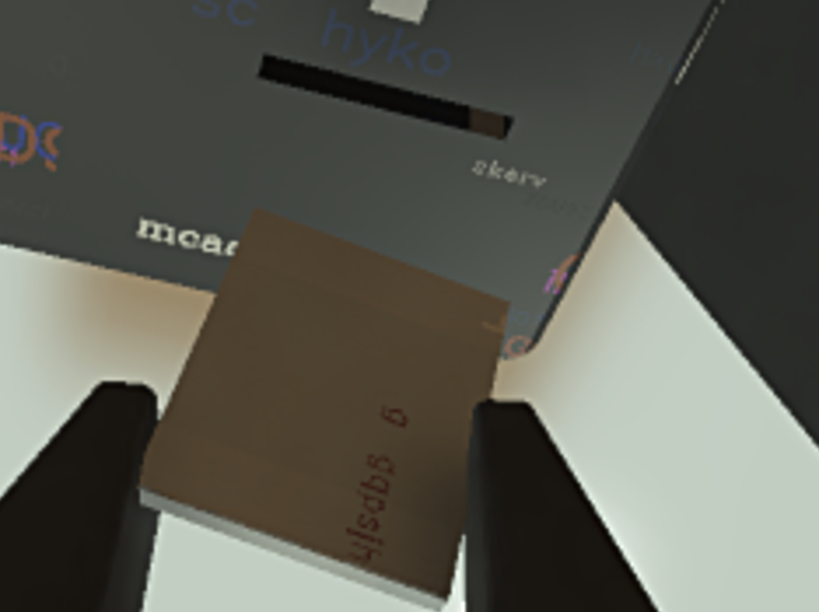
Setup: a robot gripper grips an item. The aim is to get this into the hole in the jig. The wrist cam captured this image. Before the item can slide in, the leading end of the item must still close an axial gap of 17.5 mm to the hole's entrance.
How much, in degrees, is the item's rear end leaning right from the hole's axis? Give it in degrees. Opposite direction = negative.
-9.4
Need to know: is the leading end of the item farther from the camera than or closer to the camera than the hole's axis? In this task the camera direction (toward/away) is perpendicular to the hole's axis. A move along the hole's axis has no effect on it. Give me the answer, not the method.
farther
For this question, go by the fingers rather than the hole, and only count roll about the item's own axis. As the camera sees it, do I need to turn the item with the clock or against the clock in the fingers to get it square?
against
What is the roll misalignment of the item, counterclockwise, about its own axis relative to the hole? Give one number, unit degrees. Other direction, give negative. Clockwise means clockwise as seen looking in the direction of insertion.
-1.1
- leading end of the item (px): [380, 261]
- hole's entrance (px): [386, 97]
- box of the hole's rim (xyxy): [257, 53, 515, 140]
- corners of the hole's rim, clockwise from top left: [263, 53], [515, 117], [505, 140], [257, 77]
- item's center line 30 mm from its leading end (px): [294, 528]
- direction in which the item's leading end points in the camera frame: [0.22, -0.66, 0.72]
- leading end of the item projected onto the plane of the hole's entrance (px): [388, 140]
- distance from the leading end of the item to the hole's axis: 5.0 mm
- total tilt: 9.5°
